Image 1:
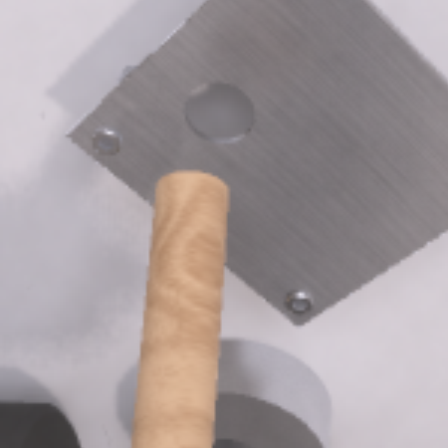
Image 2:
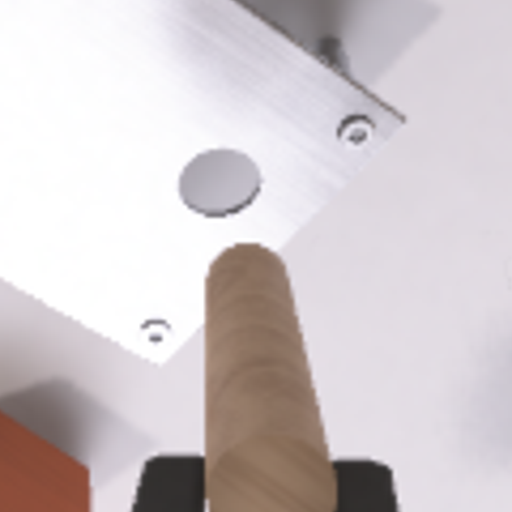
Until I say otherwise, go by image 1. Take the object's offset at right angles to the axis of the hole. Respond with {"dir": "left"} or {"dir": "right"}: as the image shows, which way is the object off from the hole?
{"dir": "left"}
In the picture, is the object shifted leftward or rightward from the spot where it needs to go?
It's shifted leftward.
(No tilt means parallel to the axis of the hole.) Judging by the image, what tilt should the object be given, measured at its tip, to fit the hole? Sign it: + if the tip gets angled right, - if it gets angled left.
9.4°
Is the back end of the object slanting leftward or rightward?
It slants rightward.
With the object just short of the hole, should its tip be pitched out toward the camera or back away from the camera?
Back away from the camera
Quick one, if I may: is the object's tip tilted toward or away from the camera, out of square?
Toward
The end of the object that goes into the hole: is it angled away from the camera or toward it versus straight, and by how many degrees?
Toward the camera, 23.1°
